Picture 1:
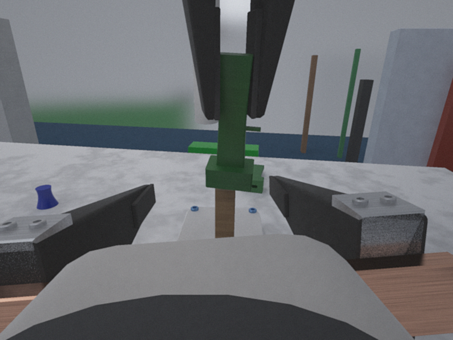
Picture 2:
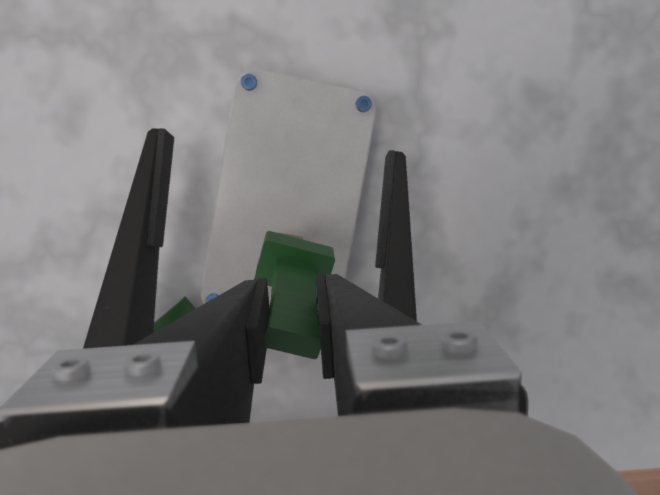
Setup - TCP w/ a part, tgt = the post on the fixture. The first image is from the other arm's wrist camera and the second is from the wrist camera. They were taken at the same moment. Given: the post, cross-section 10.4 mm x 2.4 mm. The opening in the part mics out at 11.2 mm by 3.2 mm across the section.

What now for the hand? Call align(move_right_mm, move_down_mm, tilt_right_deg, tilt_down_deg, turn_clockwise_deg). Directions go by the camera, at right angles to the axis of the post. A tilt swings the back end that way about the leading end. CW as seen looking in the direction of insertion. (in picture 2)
align(-1.9, -1.7, 1, -12, -5)
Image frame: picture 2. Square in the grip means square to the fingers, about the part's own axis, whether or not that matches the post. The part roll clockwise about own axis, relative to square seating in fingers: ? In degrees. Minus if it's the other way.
19
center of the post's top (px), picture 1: (225, 189)
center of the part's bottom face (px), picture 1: (229, 181)
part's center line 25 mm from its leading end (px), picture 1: (231, 135)
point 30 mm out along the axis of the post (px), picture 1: (226, 130)
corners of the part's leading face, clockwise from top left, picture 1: (210, 172), (252, 176), (251, 192), (205, 187)
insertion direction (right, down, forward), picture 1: [-0.02, 0.94, 0.35]
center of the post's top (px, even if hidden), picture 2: (288, 251)
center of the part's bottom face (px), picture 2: (294, 258)
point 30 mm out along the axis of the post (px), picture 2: (287, 264)
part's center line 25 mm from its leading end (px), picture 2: (294, 288)
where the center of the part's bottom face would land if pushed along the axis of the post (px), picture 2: (294, 256)
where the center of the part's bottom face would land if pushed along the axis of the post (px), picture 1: (229, 190)
